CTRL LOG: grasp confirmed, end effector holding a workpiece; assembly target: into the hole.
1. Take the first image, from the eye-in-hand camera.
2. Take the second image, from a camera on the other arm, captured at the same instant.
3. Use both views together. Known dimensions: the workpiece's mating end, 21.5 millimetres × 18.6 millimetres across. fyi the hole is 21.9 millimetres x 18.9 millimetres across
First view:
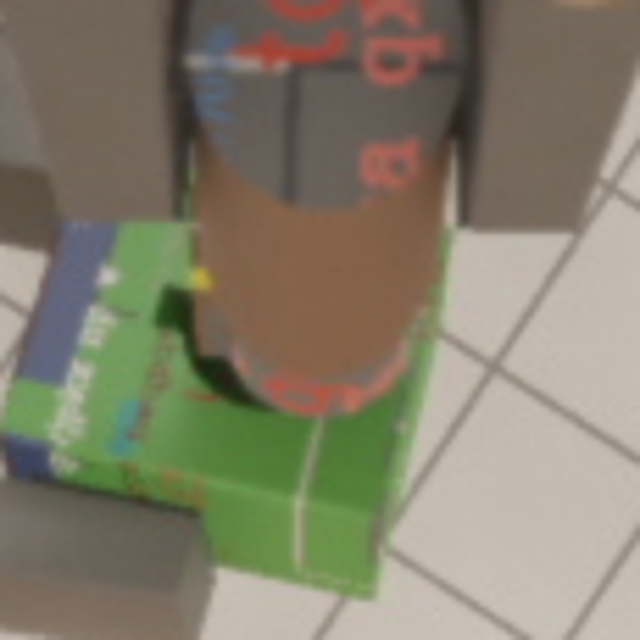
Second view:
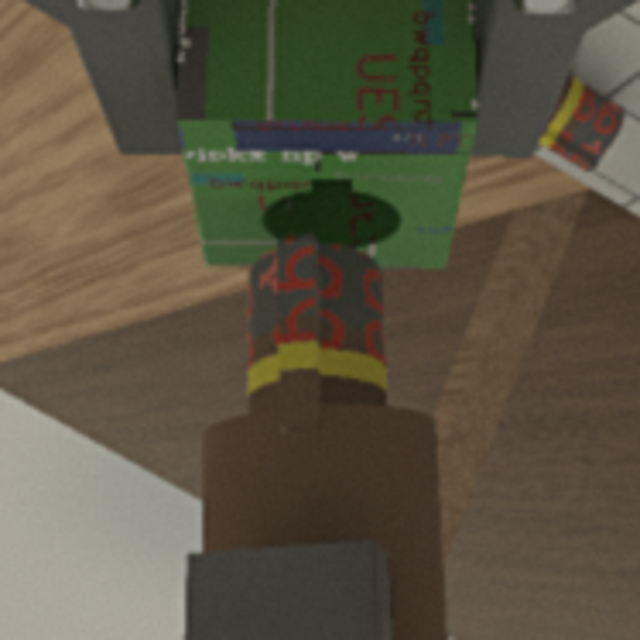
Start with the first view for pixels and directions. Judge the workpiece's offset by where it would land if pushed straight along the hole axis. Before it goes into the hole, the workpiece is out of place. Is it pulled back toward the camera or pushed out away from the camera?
Pulled back

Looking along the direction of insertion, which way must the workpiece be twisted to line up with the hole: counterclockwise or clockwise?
clockwise

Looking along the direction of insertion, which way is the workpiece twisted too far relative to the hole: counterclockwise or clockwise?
counterclockwise

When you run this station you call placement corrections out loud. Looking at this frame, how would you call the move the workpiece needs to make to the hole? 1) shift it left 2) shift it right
1

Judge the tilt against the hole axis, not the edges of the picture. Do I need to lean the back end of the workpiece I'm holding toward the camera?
Yes.

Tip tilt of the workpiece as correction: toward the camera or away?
As correction, the tip should be tilted 2° away from the camera.

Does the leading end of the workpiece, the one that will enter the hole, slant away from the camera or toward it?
toward
